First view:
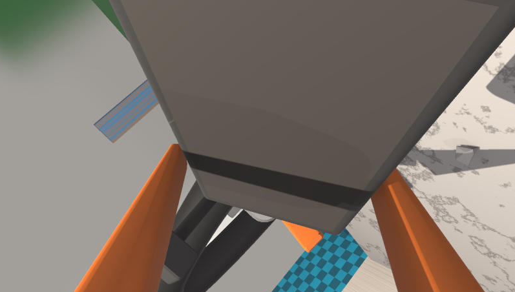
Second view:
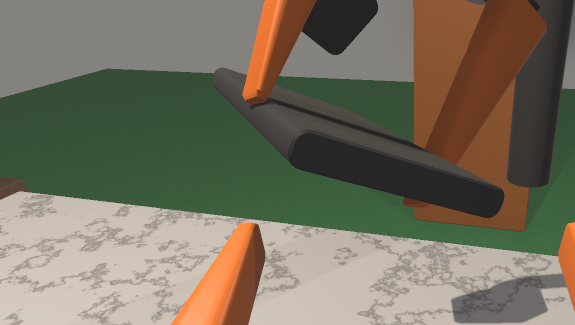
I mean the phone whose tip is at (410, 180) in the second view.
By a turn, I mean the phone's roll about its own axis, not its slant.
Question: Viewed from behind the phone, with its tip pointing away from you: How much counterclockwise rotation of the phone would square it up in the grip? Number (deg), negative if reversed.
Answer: 16
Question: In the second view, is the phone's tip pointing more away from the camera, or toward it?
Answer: Toward
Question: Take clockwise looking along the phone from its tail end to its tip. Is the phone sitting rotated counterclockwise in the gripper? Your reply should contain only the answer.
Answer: No
